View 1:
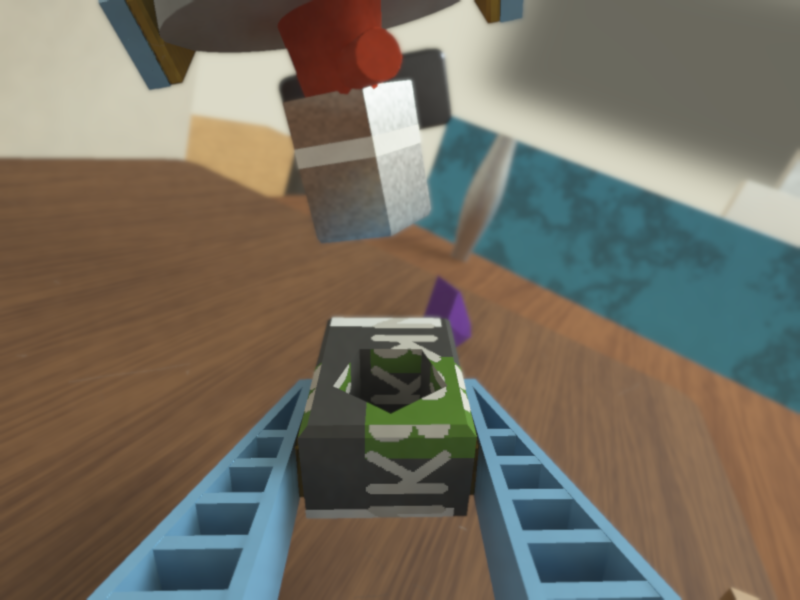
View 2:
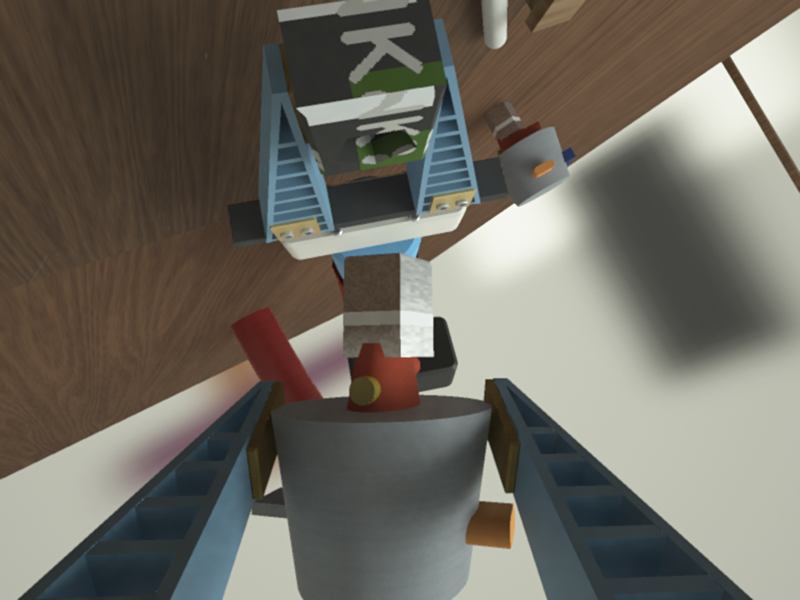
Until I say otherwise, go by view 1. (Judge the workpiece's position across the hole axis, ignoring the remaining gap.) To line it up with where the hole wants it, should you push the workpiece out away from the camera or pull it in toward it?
Pull in
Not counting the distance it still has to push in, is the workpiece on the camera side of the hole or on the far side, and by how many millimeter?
On the far side, 5.4 mm.
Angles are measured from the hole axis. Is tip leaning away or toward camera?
toward
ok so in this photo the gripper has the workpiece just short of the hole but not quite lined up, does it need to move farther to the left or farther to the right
farther to the right
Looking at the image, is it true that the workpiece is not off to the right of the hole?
Yes
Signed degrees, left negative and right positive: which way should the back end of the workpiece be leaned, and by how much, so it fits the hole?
+11°
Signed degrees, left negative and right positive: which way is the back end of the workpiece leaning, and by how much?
-11°
